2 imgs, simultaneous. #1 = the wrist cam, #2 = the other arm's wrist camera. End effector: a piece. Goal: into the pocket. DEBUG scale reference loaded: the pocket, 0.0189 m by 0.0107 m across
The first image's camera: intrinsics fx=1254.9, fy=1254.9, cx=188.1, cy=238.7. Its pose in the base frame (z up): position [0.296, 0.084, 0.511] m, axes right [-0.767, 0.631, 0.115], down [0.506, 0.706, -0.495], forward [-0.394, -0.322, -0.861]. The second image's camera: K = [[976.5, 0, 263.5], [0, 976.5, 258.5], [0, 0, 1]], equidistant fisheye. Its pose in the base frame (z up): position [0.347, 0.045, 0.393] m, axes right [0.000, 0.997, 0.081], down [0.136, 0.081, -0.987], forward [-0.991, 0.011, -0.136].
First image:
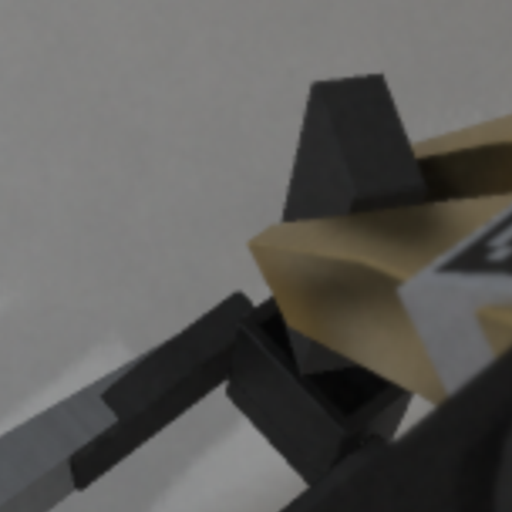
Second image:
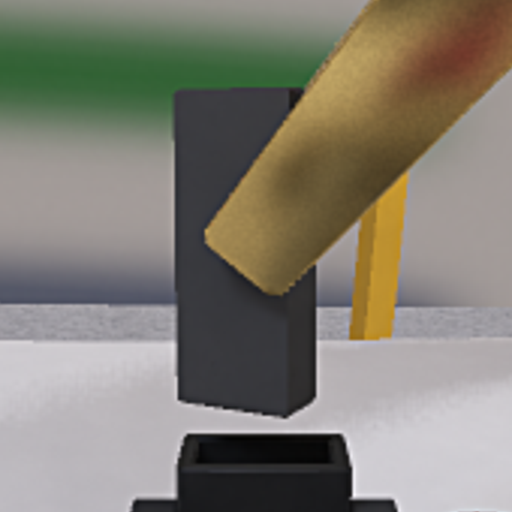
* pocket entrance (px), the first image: (329, 347)
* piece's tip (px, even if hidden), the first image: (314, 319)
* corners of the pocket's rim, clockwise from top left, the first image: (259, 322), (312, 284), (401, 373), (348, 415)
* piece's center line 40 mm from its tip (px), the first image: (364, 145)
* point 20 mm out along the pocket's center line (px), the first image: (353, 276)
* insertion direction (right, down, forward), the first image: [-0.06, 0.55, 0.83]
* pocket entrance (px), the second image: (264, 450)
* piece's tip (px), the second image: (246, 403)
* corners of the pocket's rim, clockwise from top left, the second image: (199, 438), (328, 438), (333, 462), (194, 462)
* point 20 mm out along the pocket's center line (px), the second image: (264, 312)
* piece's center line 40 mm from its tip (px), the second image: (245, 108)
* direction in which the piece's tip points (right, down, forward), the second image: [0.00, 0.99, 0.14]
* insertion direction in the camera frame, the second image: [0.00, 0.99, 0.14]
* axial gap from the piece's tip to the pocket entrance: 7.7 mm
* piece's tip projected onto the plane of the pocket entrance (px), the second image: (246, 455)
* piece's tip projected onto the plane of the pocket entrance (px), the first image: (306, 345)
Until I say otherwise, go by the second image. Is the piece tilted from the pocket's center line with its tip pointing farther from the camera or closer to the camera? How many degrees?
0°
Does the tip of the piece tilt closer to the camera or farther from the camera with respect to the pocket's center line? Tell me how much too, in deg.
0°
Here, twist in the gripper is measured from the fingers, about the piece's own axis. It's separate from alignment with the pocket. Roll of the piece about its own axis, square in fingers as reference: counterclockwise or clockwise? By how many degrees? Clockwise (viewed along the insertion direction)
clockwise, 27°
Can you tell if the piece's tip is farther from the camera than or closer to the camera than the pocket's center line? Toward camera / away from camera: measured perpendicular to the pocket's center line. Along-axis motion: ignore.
closer
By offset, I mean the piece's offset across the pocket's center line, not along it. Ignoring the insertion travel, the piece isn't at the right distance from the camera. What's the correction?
Move it farther from the camera.
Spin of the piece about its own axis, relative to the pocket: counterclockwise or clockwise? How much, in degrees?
clockwise, 27°
